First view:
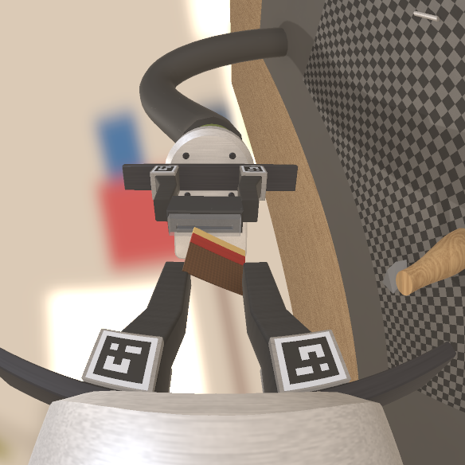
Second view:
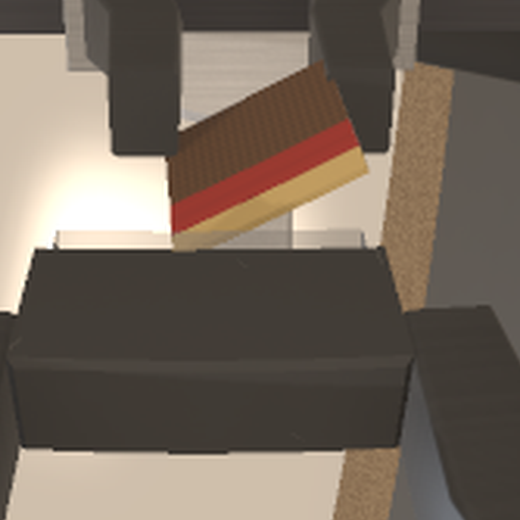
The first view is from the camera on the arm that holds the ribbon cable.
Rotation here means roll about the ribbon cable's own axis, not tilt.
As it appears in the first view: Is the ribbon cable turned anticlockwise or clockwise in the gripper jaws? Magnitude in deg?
28 degrees clockwise
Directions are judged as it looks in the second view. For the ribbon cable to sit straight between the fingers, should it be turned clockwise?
yes
